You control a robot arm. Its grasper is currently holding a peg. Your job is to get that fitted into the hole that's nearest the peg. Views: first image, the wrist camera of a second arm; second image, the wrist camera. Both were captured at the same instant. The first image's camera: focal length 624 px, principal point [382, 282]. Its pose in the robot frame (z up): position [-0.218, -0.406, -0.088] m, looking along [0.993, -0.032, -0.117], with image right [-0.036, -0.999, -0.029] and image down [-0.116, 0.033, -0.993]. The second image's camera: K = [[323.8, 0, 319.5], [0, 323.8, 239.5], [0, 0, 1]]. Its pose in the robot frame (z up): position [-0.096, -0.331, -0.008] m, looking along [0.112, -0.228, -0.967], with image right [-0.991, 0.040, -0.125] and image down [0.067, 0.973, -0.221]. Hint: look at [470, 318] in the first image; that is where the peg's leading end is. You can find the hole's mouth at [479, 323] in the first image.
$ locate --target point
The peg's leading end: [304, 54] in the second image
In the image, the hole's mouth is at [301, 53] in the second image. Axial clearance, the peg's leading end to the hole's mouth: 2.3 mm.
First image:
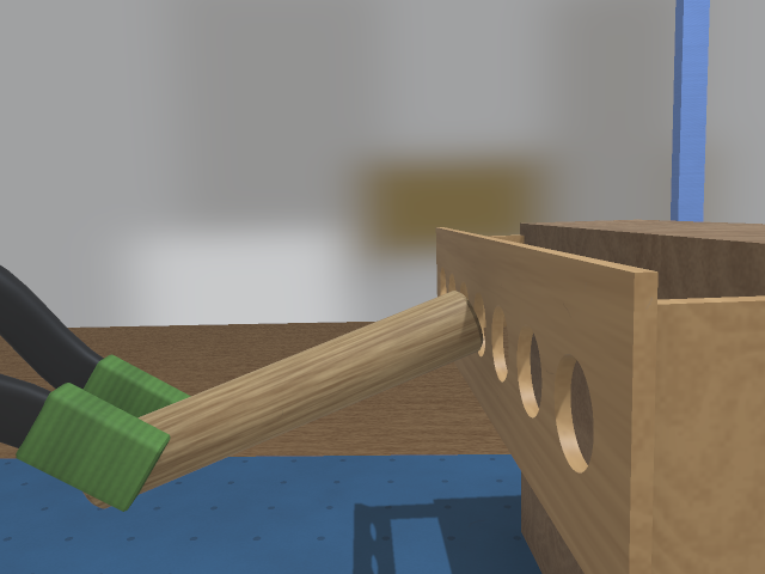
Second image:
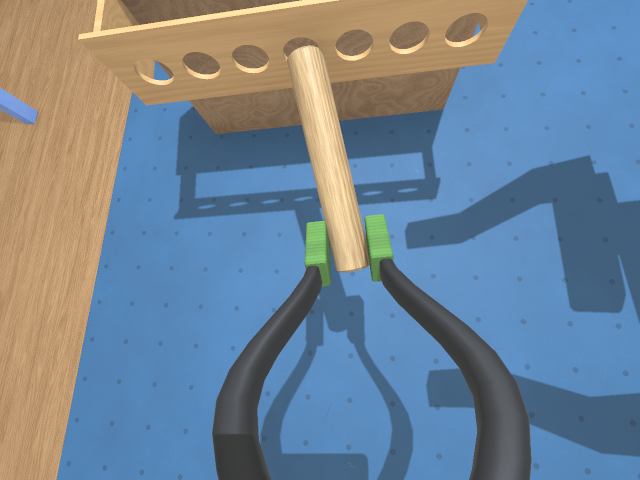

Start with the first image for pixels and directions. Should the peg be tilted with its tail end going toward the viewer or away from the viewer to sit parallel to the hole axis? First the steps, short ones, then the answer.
If it were straight, the peg would be seen about 80° from end-on
It's seen about 75° from end-on
Its tail end leans 80 - 75 = 5° toward the viewer, so its leading end points away from the viewer
Answer: away
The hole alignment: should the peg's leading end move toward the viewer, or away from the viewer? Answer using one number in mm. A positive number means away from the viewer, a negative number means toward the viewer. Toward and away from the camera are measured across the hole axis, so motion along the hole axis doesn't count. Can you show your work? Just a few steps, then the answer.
The first image: leading end at [470, 318], hole at [479, 323]
The second image: leading end at [304, 54], hole at [301, 53]
Let g be the gap along the axis, d the offset away from the first image's camera, and s the offset downward in the first image
s ≈ -1.2 mm
In the first image it looks 2.0 mm out along the axis: 0.98 g + 0.18 d = 2.0
In the second image it looks 1.1 mm across the axis (right is positive): -0.94 d + 0.33 s = 1.1
Solving: g = 2.3 mm, d = -1.6 mm
Answer: 1.6
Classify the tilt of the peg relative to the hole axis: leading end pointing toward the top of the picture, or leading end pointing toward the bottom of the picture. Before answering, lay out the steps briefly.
Leading end at [470, 318]
50 mm back along its center line: [257, 406]
If it were straight, that would be at [244, 326]
The difference has a component of 79.0 px toward the bottom of the picture
At about 4.66 px/mm, that's 79.0 / 4.66 = 17.0 mm
Its tail end leans asin(17.0 / 50) = 20° that way, so its leading end points toward the top of the picture
Answer: up
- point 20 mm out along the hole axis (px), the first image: [391, 327]
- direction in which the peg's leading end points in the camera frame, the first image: [0.92, -0.36, 0.15]
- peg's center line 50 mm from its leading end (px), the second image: [334, 181]
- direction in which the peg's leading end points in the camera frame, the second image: [-0.23, -0.97, -0.07]
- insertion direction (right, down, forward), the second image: [-0.04, -0.97, 0.23]
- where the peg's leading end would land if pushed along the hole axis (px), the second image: [304, 49]
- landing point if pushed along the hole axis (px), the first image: [480, 318]
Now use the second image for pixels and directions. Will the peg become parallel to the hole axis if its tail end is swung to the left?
yes
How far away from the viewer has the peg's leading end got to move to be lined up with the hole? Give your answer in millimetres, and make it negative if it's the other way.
1.6
